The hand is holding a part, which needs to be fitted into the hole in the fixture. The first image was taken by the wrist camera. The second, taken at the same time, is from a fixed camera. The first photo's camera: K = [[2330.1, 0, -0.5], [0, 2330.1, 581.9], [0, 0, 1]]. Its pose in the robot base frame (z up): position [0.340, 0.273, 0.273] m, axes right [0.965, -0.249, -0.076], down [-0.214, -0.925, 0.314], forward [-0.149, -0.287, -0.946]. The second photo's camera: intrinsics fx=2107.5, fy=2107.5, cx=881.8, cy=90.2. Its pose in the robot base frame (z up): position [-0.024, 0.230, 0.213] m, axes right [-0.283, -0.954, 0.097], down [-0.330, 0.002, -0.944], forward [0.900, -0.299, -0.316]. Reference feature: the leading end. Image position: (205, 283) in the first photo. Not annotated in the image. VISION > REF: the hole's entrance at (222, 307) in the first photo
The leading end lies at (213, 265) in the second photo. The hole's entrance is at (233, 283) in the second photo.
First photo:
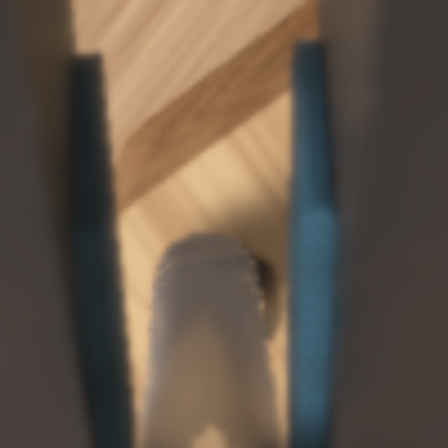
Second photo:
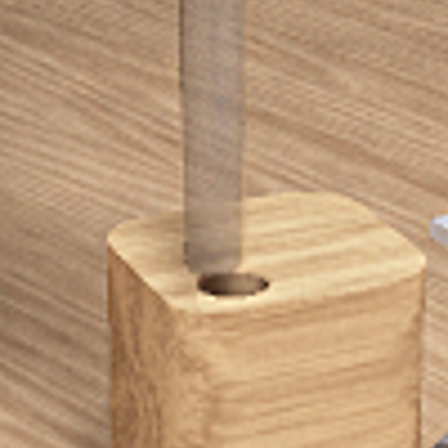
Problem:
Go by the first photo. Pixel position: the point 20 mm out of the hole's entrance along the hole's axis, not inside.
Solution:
(225, 353)
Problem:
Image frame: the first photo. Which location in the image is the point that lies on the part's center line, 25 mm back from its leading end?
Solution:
(208, 340)
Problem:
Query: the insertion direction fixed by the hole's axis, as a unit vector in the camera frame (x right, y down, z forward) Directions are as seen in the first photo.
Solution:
[0.08, -0.31, 0.95]
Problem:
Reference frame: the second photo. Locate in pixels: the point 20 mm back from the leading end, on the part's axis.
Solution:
(213, 159)
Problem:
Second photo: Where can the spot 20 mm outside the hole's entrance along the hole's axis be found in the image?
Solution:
(233, 178)
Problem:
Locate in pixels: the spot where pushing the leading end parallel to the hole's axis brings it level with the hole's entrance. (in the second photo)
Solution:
(213, 285)
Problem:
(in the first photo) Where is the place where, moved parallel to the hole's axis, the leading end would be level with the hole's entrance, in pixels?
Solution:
(205, 275)
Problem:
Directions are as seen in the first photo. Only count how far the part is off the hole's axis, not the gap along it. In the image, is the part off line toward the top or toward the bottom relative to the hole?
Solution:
Toward the top
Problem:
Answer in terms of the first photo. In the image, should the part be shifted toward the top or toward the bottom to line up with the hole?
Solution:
Toward the bottom
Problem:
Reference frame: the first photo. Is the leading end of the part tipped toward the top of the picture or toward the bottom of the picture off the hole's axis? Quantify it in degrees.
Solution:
0 deg
